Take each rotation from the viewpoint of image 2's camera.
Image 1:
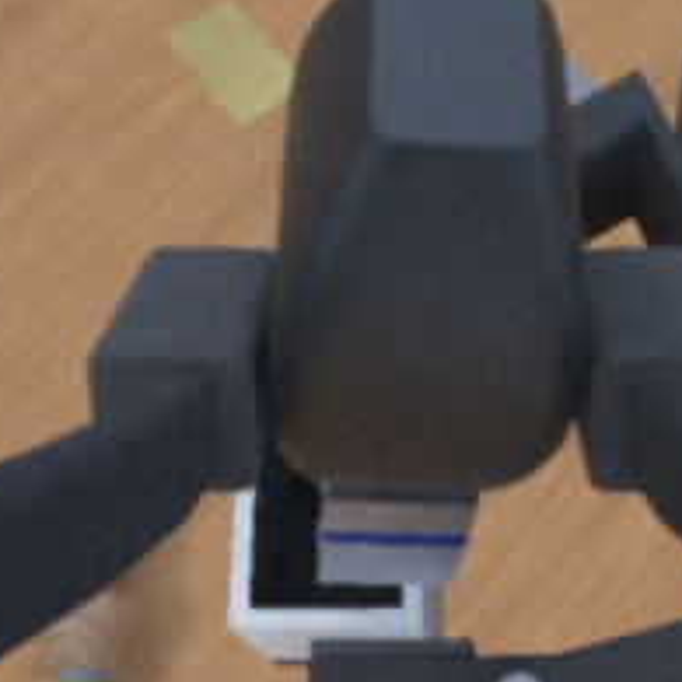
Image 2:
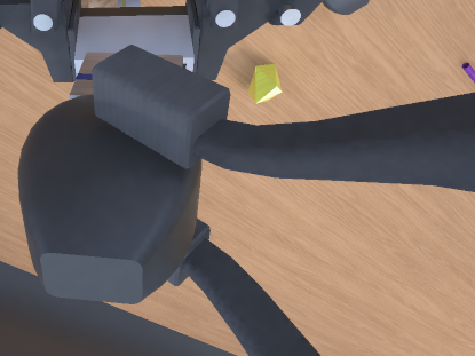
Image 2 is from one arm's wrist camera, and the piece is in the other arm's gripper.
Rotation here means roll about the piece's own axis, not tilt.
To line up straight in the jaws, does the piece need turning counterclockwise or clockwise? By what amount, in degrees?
0.2° clockwise
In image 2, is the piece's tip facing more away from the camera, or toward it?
away
